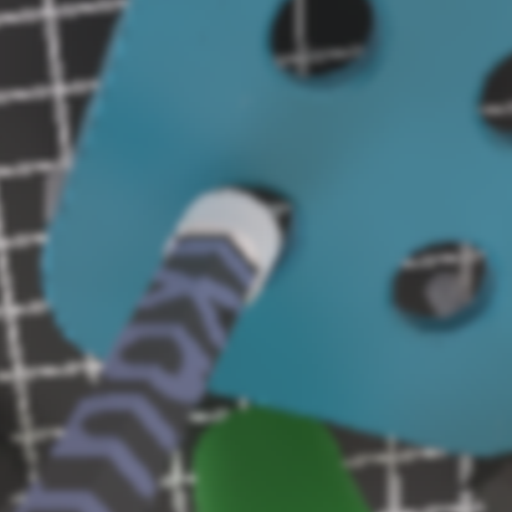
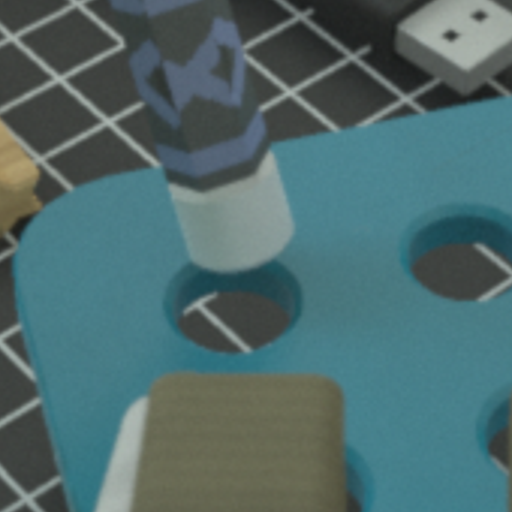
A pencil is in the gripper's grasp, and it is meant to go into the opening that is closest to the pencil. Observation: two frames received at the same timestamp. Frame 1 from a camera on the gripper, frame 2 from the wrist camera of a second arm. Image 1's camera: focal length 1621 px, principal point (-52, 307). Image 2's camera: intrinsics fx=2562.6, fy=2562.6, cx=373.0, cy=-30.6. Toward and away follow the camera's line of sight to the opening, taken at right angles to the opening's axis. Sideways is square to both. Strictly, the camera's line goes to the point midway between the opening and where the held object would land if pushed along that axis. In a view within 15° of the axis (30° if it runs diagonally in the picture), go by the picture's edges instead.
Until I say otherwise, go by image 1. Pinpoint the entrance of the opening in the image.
(245, 237)
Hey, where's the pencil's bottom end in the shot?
(232, 230)
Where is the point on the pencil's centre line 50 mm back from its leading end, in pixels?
(87, 506)
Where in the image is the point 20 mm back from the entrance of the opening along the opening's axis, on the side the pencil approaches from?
(274, 324)
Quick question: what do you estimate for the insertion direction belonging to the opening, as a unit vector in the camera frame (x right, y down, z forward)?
[0.02, -0.47, 0.88]
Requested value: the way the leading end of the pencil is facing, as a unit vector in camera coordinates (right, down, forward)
[0.38, -0.49, 0.79]
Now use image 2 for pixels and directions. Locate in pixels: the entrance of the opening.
(233, 301)
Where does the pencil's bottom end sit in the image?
(244, 248)
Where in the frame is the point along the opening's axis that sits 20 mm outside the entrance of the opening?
(228, 149)
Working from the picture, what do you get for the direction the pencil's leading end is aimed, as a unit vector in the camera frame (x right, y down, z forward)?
[0.23, 0.89, 0.40]
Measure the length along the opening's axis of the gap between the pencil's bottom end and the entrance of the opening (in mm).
3.9 mm
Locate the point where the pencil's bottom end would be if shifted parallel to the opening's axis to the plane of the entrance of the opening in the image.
(245, 276)
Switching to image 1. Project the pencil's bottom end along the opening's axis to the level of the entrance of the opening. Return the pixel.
(227, 215)
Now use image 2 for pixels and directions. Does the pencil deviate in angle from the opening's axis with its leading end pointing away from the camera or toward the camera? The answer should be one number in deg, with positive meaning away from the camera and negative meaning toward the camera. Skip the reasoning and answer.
-17
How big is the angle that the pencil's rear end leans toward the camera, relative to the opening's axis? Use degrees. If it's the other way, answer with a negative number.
-17
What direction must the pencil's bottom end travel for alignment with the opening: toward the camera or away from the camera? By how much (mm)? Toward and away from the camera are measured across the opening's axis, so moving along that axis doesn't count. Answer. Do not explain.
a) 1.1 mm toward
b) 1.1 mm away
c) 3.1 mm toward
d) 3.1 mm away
c
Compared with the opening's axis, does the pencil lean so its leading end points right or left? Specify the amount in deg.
right, 13°
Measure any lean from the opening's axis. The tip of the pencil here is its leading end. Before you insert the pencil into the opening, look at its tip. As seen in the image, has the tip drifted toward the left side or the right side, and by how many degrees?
The right side, 13 degrees
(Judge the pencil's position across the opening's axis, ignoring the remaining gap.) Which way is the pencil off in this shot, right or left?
It's off to the right.
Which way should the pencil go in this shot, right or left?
It should go left.
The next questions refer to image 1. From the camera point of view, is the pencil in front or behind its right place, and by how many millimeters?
In front, 3.2 mm
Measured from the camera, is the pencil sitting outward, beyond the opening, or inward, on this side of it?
Inward
